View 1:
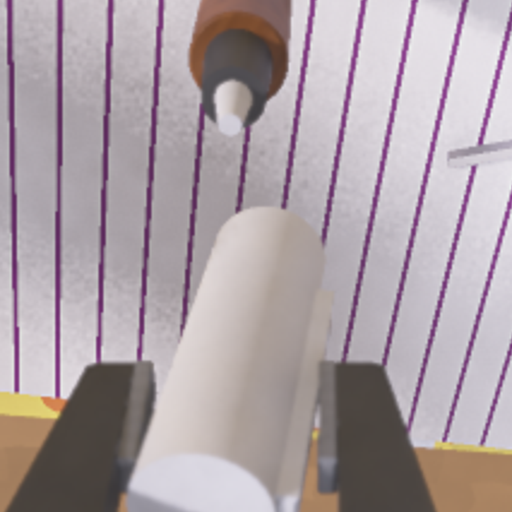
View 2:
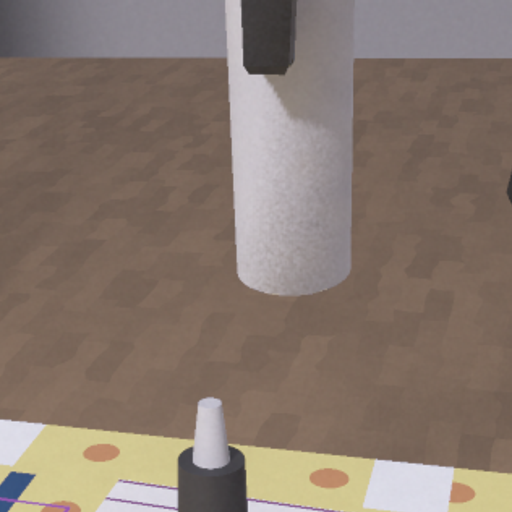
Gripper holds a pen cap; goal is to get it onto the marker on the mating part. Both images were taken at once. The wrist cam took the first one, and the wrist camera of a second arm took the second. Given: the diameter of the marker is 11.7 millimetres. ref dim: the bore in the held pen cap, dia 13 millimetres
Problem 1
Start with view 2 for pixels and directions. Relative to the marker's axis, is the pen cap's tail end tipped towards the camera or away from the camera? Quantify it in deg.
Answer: 6° towards

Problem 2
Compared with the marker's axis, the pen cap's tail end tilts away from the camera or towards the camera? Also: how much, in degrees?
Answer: 6° towards

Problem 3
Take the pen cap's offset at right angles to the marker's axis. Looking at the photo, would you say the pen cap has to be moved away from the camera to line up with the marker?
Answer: No

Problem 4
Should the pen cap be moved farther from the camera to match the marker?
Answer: No

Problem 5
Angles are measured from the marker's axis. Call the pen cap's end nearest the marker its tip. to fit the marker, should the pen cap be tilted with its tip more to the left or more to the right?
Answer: left

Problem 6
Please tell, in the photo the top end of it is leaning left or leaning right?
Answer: left
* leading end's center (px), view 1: (270, 256)
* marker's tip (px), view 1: (229, 124)
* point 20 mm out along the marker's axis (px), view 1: (221, 186)
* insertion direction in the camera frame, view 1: [0.00, -0.63, 0.78]
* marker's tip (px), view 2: (209, 403)
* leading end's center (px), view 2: (293, 271)
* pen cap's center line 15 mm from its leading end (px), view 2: (292, 173)
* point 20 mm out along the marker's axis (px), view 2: (207, 278)
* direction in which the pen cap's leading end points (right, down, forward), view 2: [0.10, 0.83, 0.55]
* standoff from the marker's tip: 19 mm
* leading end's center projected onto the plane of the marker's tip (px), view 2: (291, 387)
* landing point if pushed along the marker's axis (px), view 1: (274, 194)
